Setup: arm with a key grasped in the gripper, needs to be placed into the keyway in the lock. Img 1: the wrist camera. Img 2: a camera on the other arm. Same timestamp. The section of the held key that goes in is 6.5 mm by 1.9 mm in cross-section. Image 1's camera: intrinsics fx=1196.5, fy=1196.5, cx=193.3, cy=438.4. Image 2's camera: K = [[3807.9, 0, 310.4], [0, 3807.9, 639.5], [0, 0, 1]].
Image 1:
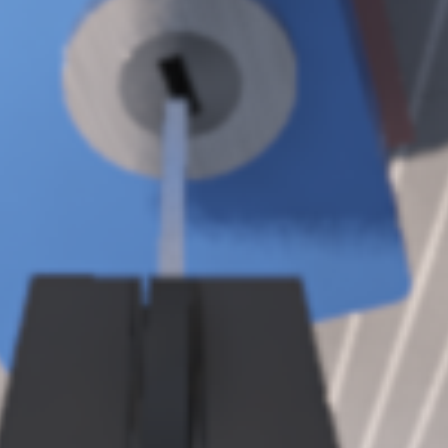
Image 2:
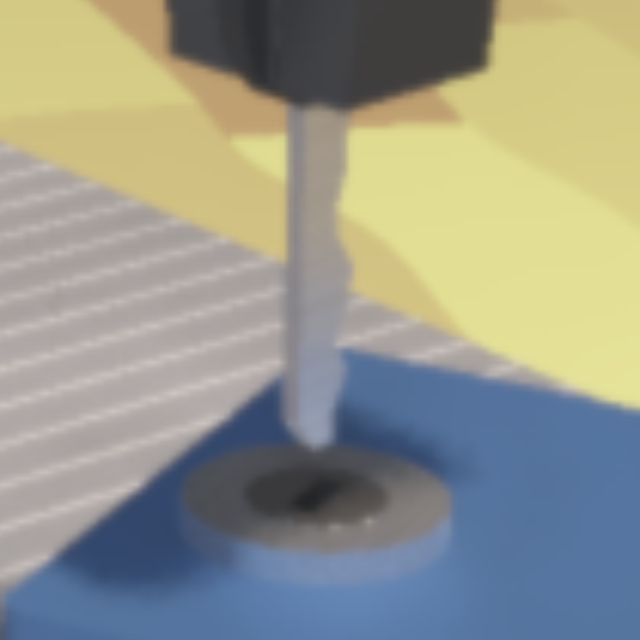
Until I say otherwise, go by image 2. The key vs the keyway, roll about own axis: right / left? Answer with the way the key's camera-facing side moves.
Left

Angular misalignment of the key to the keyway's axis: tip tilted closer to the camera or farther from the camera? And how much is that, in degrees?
3° farther

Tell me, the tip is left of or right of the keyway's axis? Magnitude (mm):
0 mm

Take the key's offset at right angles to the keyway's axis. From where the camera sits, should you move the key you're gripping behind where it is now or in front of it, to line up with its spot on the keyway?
Behind

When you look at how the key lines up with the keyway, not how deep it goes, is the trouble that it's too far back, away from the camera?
No

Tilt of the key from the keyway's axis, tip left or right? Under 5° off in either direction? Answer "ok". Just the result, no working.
ok
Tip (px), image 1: (176, 112)
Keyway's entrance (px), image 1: (180, 86)
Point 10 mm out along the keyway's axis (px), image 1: (180, 149)
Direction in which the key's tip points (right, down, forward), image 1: [0.01, -0.74, 0.68]
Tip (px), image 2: (315, 441)
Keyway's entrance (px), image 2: (316, 496)
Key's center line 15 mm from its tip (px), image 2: (319, 279)
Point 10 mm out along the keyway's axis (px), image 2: (321, 388)
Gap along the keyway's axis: 6 mm
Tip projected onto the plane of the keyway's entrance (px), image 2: (313, 500)
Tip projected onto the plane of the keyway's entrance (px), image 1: (175, 79)
